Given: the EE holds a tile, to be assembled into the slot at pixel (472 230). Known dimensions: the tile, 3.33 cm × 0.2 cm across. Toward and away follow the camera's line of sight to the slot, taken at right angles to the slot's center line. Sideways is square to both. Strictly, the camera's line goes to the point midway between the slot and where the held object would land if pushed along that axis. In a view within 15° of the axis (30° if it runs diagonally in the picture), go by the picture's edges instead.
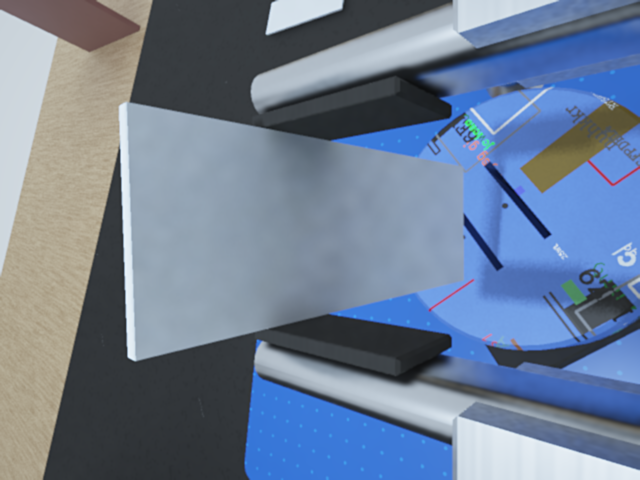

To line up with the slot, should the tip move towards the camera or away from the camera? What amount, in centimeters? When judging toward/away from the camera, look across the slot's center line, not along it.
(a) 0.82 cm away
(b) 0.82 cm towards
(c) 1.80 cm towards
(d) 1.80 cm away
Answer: a
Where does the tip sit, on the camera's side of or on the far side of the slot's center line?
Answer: camera's side
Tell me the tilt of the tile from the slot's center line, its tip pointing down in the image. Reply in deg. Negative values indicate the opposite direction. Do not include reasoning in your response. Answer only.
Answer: -12
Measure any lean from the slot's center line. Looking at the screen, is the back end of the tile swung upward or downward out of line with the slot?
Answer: downward
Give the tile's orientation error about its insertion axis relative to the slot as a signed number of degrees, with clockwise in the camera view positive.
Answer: 39°
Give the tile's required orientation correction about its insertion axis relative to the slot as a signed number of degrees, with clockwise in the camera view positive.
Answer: -39°
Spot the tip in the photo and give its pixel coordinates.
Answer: [460, 223]
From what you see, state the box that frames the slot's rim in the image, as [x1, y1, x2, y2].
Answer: [444, 193, 503, 271]
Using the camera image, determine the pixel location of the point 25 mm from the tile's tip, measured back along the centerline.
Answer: [415, 225]
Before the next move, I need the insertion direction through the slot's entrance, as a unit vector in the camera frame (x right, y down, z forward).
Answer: [0.63, 0.17, 0.76]
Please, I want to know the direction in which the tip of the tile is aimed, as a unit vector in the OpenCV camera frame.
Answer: [0.69, -0.04, 0.72]
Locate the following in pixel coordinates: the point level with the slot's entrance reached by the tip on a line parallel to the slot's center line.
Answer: [492, 240]
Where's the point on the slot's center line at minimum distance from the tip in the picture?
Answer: [437, 213]
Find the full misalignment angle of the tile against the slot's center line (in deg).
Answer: 12
